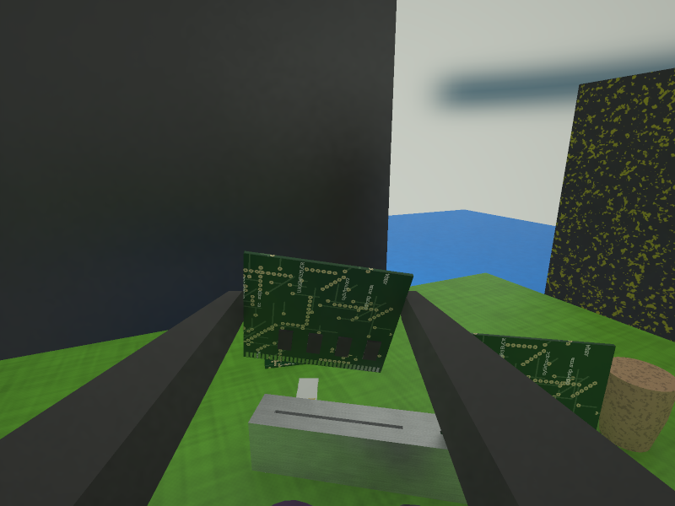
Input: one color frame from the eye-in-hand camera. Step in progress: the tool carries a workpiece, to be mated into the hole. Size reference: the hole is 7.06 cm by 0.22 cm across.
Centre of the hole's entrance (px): (336, 419)
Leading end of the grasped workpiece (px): (312, 363)
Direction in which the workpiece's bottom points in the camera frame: [-0.15, 0.82, 0.56]
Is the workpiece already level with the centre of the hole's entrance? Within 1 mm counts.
No
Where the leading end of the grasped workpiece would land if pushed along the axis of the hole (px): (314, 423)
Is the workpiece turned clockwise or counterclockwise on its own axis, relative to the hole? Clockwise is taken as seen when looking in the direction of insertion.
Counterclockwise
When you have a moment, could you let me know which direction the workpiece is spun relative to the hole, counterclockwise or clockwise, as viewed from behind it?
Counterclockwise
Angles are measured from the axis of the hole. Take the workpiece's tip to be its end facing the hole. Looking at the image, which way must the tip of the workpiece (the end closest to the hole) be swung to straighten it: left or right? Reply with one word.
right
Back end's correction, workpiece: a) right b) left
b
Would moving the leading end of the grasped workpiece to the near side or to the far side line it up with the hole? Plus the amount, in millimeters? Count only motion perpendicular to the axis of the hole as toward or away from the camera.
2 mm to the far side
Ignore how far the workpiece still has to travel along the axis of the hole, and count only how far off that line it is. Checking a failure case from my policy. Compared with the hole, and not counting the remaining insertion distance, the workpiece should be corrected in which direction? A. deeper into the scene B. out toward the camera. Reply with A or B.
A
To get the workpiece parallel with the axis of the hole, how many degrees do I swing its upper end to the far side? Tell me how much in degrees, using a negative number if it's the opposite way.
19.1
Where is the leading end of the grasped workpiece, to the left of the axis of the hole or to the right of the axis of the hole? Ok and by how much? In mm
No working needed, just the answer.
12 mm left
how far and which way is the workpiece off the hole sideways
12 mm left
